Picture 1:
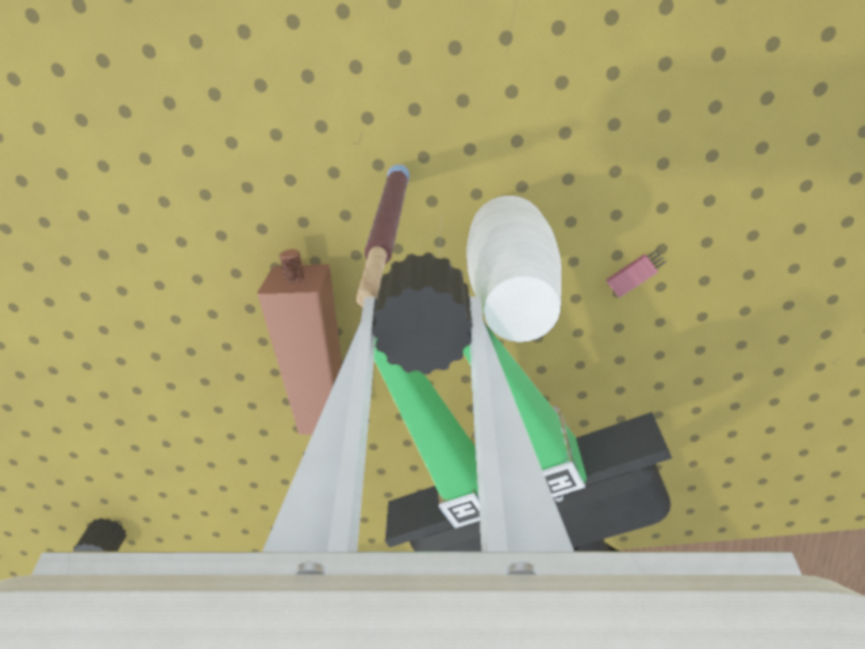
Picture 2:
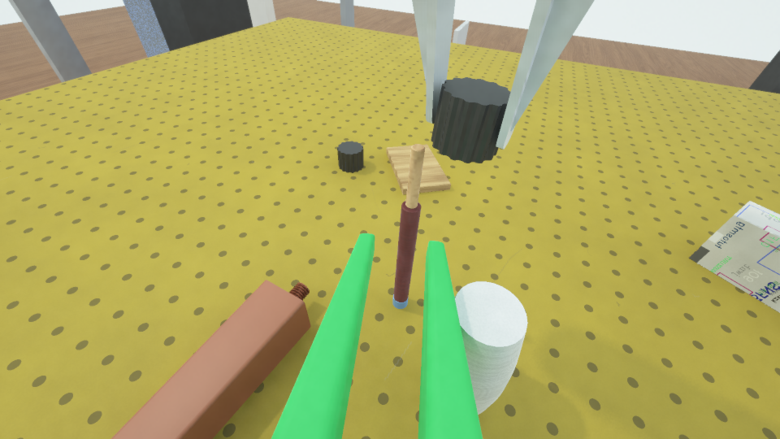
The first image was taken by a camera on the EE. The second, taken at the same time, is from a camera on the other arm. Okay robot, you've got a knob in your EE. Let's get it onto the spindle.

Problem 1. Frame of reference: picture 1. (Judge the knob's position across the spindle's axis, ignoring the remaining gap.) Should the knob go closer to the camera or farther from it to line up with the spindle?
Farther
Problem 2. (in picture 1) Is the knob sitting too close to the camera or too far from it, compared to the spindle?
Too close
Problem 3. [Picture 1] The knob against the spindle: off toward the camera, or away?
toward the camera
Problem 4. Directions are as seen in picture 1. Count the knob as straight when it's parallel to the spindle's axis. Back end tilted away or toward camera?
toward
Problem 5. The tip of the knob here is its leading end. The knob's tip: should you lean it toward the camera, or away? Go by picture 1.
toward
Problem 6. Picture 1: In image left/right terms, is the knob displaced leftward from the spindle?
No
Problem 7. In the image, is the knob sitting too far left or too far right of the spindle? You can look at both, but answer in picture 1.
Right
